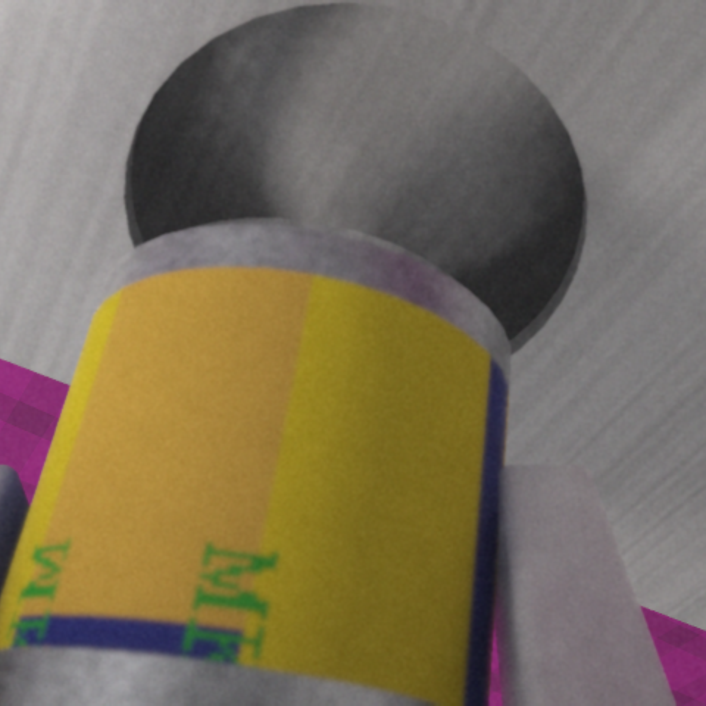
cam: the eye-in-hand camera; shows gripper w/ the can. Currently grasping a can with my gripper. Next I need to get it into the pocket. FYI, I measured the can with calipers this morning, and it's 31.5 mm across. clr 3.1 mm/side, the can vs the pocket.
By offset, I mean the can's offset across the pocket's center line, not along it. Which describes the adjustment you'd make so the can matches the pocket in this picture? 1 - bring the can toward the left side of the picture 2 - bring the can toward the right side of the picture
2
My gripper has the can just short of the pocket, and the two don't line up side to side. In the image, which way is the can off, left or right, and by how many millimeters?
Left, 2 mm
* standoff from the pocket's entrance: 7 mm
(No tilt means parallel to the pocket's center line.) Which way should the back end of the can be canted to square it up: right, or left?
It should be canted right.
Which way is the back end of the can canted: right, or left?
It's canted left.
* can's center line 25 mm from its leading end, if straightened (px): (268, 596)
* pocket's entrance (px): (356, 235)
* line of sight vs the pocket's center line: 33°
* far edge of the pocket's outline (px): (330, 397)
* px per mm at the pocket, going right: 12.2
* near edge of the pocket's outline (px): (392, 7)
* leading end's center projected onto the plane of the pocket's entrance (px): (321, 271)
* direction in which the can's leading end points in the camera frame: [0.11, -0.88, 0.47]
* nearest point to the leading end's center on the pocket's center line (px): (350, 286)
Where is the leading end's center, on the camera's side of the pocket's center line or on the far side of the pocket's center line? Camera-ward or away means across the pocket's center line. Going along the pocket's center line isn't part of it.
far side
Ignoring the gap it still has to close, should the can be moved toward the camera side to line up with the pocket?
Yes
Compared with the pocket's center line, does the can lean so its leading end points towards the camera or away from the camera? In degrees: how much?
towards, 22°
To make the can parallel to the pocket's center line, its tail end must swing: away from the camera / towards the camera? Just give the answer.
towards
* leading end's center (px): (313, 324)
